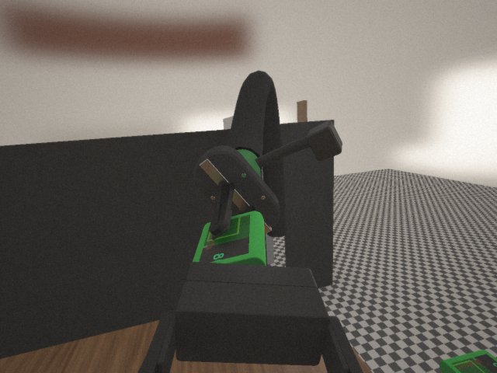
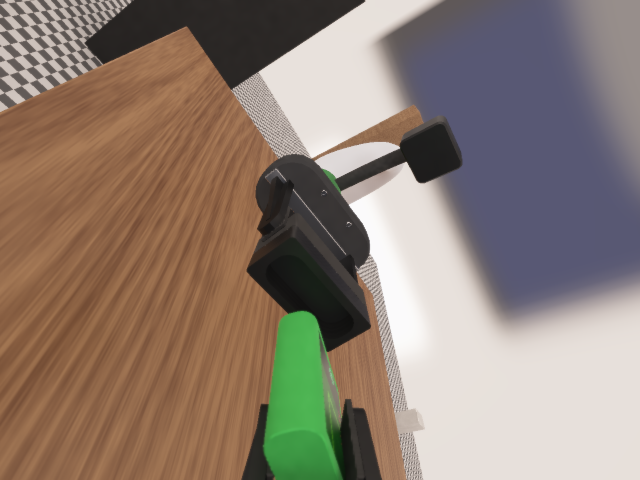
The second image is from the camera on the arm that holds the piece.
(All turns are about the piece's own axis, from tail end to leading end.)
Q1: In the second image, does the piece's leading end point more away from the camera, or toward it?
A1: Away
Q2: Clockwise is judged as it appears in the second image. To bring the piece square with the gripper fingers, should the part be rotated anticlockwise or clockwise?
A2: Clockwise
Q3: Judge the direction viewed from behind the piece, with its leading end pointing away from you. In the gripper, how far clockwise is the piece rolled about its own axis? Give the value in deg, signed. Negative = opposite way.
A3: -21
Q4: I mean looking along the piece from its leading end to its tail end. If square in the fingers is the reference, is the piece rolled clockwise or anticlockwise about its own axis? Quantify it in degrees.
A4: 21° clockwise
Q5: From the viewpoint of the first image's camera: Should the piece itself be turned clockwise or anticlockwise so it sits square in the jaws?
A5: Anticlockwise
